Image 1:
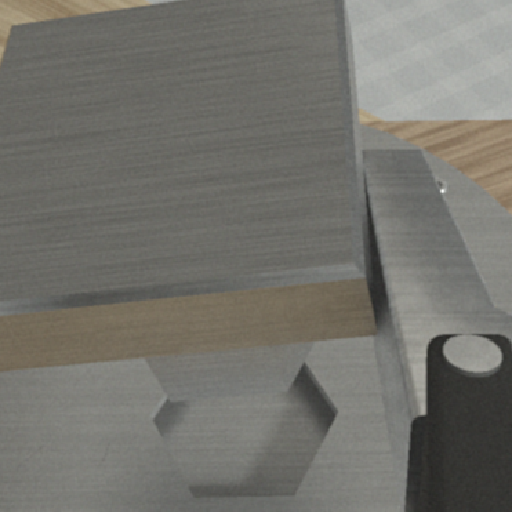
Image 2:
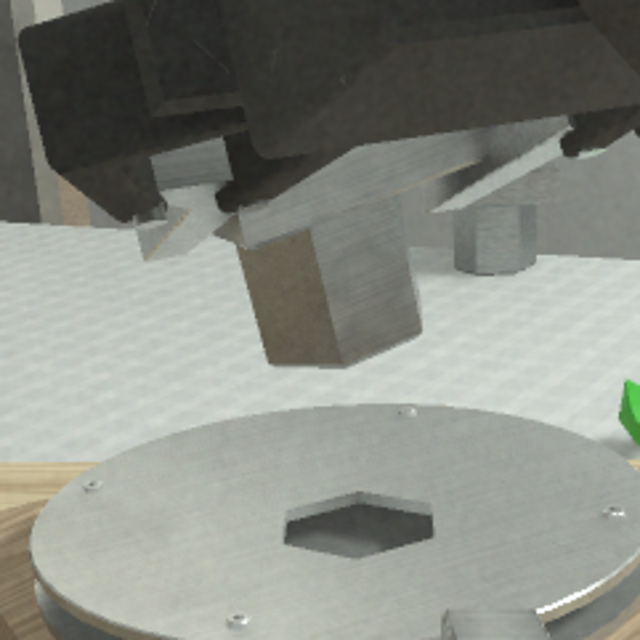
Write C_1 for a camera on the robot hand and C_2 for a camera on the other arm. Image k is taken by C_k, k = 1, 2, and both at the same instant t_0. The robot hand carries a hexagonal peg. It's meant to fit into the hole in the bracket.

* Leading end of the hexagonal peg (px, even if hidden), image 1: [233, 309]
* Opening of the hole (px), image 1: [244, 413]
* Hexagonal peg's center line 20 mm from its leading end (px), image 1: [199, 230]
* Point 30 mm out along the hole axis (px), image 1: [239, 326]
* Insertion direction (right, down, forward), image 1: [0.00, 0.69, 0.72]
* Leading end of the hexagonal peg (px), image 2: [347, 337]
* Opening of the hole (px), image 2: [357, 523]
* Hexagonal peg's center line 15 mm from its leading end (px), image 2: [328, 259]
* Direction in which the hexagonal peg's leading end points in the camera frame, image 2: [0.25, 0.86, 0.46]
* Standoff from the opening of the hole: 37 mm
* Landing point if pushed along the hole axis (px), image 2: [358, 526]
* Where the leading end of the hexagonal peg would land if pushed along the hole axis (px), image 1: [240, 421]
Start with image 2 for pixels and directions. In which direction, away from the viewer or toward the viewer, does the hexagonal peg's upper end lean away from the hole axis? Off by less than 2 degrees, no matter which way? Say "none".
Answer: Toward
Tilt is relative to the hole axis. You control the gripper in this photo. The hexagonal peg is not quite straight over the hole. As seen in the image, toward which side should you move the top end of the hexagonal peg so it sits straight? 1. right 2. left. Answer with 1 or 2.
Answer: 1
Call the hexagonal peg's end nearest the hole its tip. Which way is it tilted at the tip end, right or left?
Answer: right
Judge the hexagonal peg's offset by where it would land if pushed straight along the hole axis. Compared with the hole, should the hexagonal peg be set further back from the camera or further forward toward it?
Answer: Further back
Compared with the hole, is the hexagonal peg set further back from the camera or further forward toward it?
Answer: Further forward
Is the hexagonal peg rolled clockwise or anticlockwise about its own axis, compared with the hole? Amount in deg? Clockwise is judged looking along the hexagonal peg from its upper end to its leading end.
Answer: Clockwise, 1.1 degrees
